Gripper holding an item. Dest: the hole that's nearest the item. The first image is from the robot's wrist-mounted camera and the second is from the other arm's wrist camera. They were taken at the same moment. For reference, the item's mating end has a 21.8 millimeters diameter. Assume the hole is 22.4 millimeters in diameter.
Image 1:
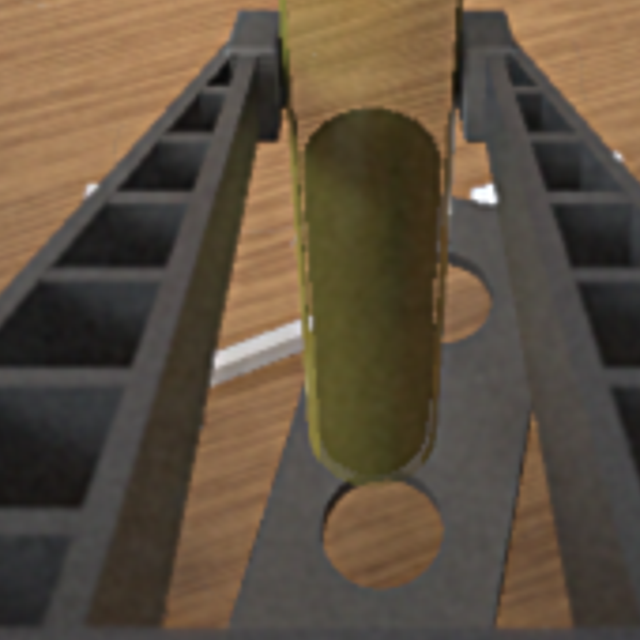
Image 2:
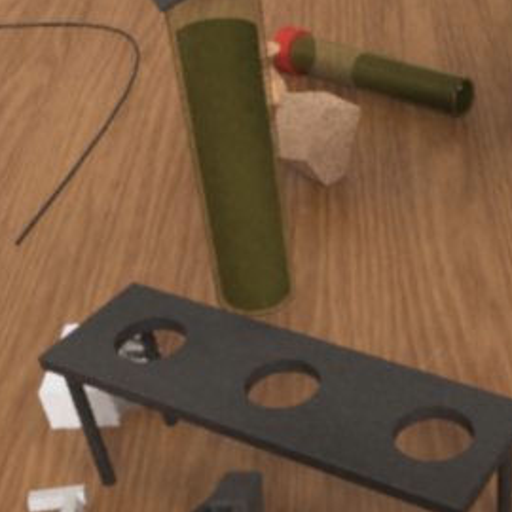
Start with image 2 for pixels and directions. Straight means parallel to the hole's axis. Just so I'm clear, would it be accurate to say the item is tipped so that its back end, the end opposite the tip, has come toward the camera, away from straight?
No

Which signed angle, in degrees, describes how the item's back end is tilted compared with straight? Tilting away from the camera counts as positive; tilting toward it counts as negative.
+3°
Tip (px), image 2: (257, 297)
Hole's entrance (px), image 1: (382, 526)
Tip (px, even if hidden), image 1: (373, 428)
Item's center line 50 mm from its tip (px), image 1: (372, 253)
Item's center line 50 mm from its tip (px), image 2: (230, 119)
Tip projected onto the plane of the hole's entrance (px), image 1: (382, 509)
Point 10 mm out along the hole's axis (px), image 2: (278, 356)
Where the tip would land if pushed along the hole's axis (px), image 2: (272, 381)
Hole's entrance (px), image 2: (282, 382)

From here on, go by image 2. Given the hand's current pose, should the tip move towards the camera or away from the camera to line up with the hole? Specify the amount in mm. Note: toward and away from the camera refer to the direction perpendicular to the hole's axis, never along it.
Towards, 1 mm

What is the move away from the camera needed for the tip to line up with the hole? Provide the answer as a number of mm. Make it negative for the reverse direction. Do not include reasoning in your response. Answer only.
-1

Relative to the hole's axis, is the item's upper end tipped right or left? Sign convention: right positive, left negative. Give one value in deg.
1

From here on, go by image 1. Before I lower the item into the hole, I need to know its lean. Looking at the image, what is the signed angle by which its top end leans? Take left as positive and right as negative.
-3°

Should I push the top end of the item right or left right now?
Left
